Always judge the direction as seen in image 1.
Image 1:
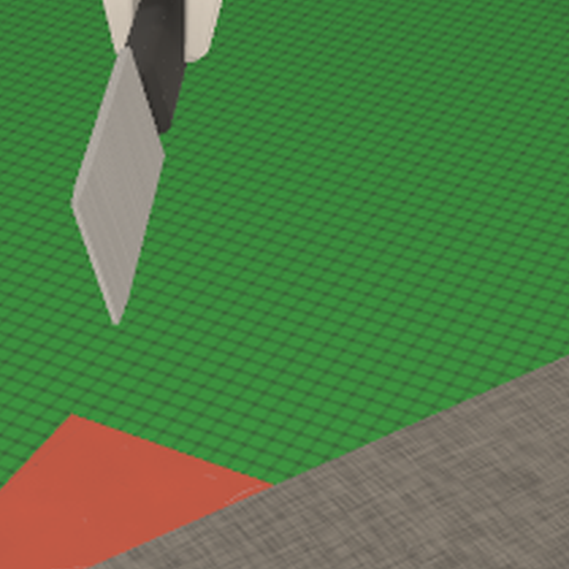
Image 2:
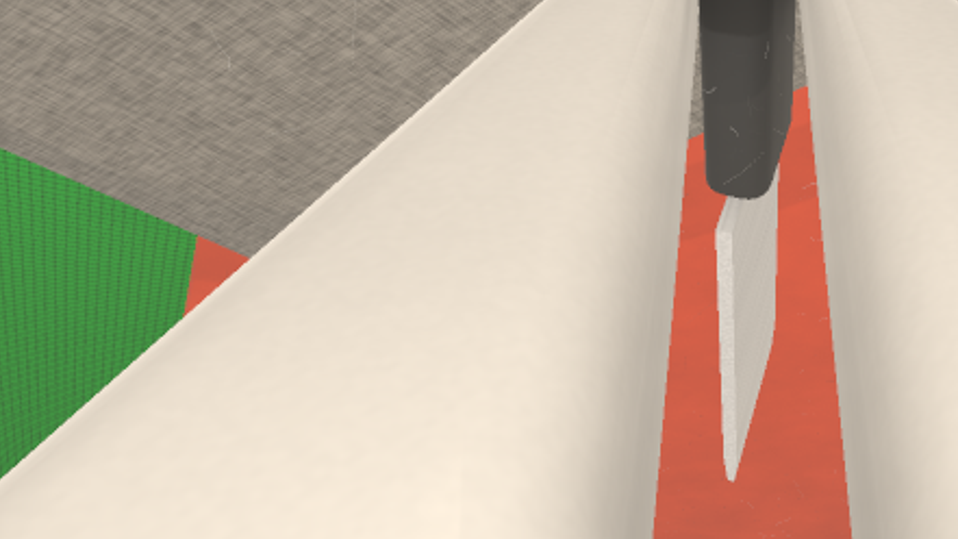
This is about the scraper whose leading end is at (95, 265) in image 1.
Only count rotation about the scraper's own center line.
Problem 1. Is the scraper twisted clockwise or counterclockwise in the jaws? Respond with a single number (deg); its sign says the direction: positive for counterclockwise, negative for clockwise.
15
